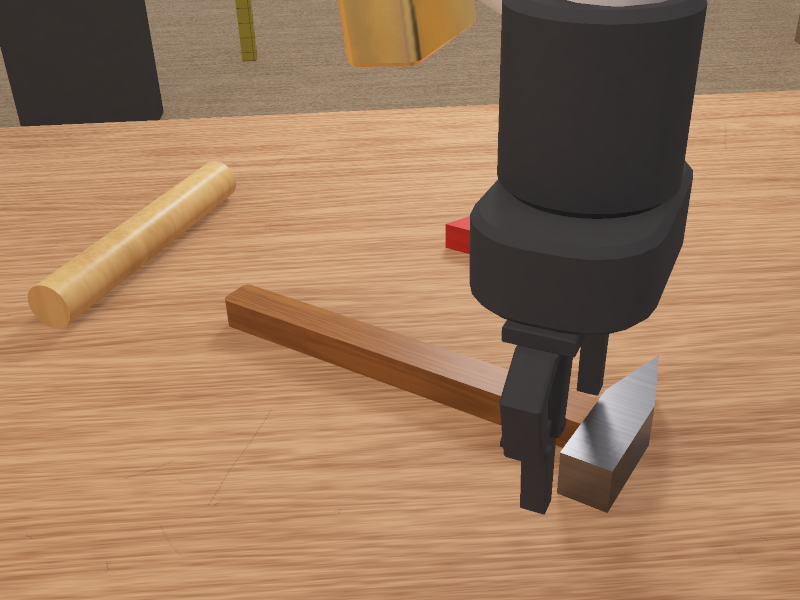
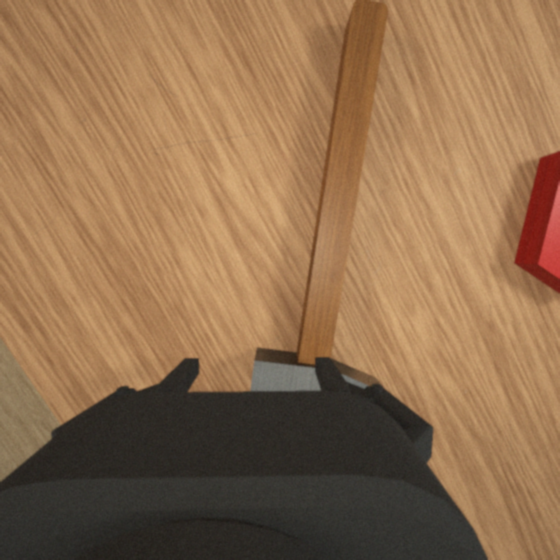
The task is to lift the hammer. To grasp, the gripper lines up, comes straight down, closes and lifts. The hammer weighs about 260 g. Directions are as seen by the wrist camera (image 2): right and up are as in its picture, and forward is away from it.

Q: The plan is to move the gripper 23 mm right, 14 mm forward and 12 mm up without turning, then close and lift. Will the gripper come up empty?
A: No

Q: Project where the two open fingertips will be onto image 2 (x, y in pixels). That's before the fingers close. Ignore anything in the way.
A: (243, 338) and (348, 338)

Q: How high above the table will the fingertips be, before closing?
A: 11 mm
